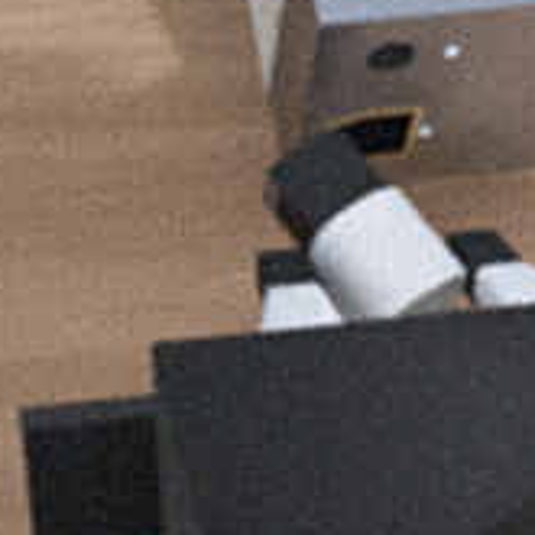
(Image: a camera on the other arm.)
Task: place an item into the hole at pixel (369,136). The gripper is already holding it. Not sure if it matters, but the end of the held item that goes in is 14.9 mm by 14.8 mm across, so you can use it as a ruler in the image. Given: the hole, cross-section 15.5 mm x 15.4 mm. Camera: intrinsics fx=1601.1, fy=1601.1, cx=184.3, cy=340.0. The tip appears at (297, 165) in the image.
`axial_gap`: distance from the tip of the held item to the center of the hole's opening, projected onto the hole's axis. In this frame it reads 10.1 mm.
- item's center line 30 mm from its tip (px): (399, 291)
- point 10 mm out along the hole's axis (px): (379, 183)
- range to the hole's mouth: 30.3 cm
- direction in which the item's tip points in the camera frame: [-0.56, -0.76, 0.34]
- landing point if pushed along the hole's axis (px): (288, 116)

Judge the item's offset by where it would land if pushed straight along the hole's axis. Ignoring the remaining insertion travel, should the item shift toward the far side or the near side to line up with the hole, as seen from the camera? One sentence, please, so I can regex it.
It should shift toward the far side.

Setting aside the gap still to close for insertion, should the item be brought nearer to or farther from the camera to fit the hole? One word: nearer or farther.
farther

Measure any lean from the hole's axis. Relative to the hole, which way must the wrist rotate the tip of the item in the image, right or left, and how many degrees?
Right, 25.9 degrees

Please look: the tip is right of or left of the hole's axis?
left

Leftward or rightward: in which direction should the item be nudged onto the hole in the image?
Rightward

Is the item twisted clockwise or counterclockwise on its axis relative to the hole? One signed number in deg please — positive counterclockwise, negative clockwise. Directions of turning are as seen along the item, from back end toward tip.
-0.9
